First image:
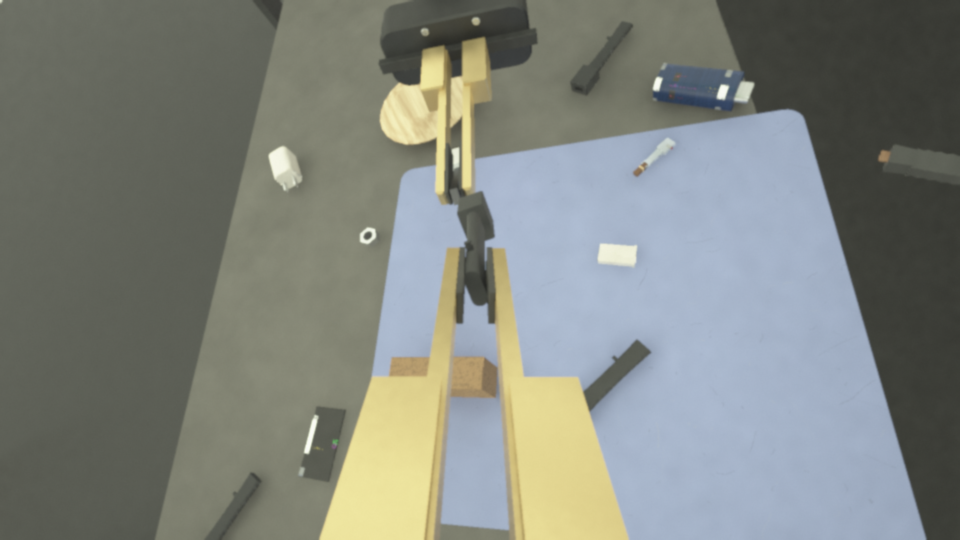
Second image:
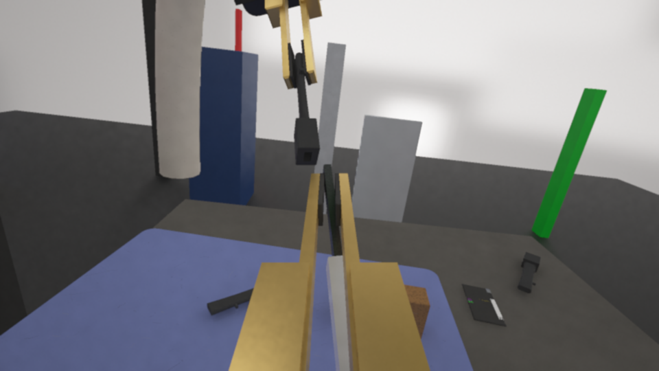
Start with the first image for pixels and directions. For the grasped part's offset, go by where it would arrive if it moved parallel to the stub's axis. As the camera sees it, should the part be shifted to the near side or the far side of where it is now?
the near side
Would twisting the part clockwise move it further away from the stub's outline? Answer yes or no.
No
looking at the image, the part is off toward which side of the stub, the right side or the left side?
the right side
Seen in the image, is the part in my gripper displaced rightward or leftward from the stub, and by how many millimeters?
Rightward, 11.2 mm
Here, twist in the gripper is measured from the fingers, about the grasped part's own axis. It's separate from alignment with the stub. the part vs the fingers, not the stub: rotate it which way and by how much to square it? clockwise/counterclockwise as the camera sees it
clockwise, 20°
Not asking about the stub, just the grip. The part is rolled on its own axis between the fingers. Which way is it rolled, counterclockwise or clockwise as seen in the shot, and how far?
Counterclockwise, 20°
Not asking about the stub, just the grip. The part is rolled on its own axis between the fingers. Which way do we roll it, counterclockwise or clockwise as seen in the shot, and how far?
Clockwise, 20°
